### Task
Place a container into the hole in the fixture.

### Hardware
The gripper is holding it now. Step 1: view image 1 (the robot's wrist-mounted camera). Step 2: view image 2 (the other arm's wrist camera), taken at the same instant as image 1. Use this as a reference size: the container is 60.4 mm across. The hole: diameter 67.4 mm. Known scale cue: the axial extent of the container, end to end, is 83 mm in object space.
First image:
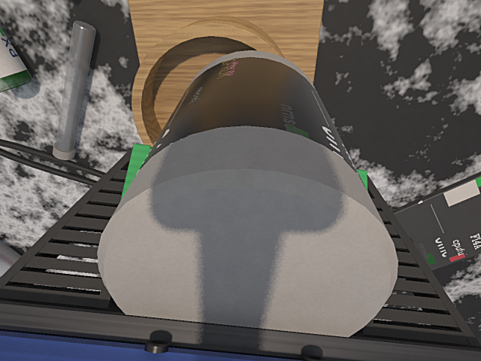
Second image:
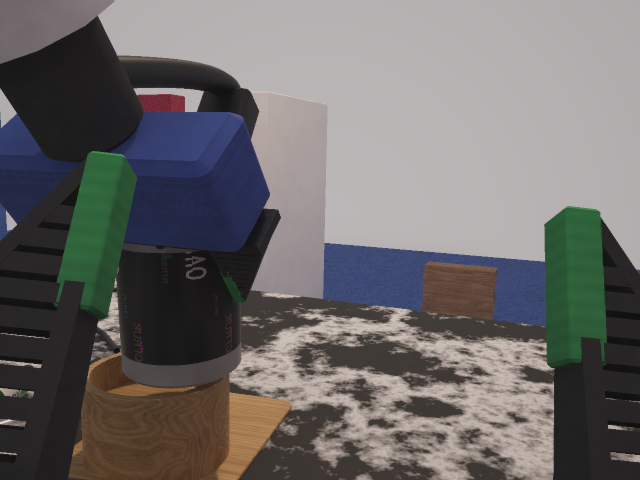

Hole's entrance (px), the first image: (215, 119)
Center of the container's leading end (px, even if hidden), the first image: (250, 124)
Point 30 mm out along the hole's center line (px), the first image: (207, 149)
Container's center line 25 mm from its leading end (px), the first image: (249, 153)
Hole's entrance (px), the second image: (157, 369)
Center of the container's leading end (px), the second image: (183, 364)
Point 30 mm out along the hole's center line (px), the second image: (156, 315)
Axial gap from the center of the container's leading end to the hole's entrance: 5 mm
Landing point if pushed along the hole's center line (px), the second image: (183, 373)
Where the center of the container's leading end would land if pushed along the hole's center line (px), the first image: (250, 120)
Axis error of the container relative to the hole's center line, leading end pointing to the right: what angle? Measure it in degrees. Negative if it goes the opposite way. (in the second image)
1.9
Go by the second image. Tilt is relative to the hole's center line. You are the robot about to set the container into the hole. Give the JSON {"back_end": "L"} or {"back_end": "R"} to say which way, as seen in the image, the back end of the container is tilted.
{"back_end": "L"}
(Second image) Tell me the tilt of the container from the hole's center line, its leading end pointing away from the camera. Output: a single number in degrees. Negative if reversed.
2.5
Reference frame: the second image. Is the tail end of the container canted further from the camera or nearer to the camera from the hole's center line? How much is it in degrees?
2.5° nearer
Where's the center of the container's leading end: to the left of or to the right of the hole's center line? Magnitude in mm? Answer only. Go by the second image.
13 mm right
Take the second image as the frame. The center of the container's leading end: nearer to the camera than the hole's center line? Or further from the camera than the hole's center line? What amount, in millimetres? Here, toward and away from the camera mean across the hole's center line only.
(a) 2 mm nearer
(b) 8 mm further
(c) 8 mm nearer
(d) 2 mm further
c
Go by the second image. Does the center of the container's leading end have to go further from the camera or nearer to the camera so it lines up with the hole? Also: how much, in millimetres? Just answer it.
8 mm further
